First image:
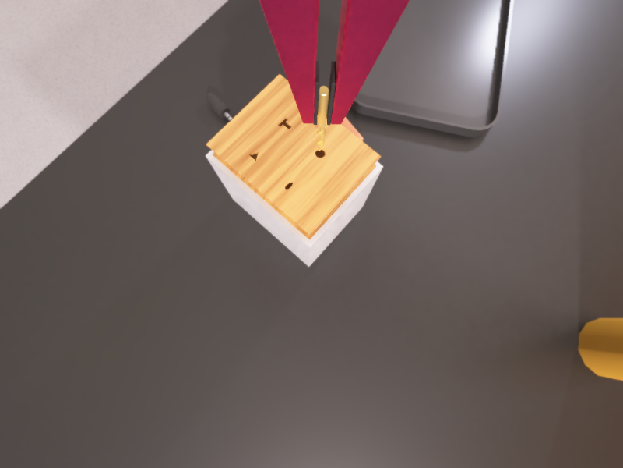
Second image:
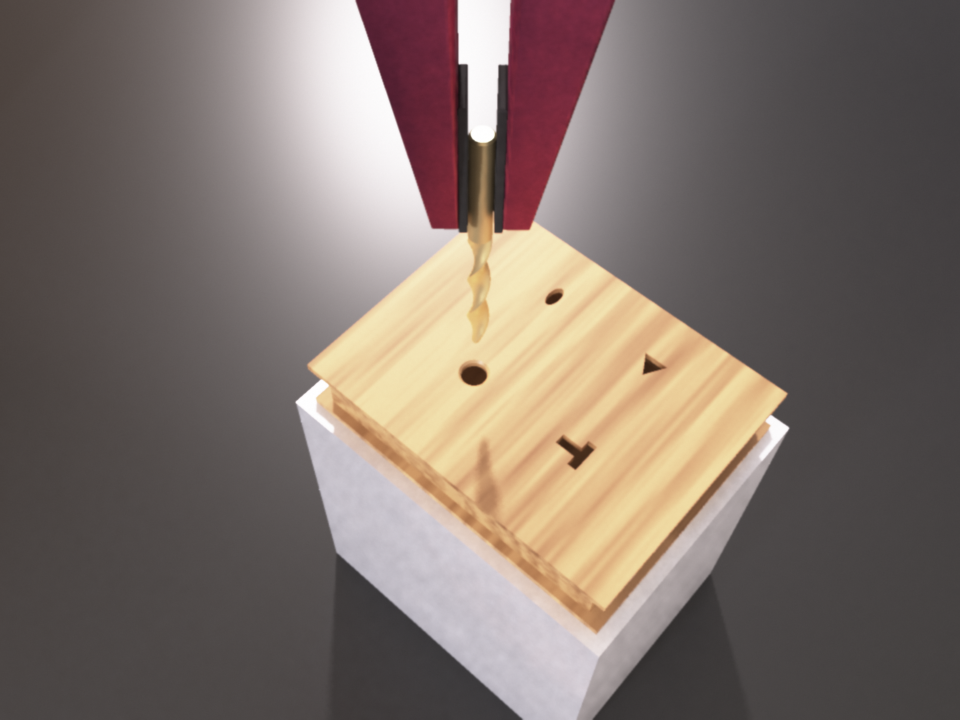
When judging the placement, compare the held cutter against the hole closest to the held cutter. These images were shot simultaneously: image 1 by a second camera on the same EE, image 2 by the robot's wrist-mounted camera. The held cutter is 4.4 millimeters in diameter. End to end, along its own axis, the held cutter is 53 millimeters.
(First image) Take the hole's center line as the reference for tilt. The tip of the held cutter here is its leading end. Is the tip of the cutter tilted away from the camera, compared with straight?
Yes
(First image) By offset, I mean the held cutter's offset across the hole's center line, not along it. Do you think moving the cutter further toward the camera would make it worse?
Yes
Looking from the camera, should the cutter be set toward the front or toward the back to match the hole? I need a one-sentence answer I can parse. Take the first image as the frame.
It should be set toward the back.
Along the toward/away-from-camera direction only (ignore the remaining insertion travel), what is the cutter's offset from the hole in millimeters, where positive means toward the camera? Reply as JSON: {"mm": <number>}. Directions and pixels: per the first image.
{"mm": 2}
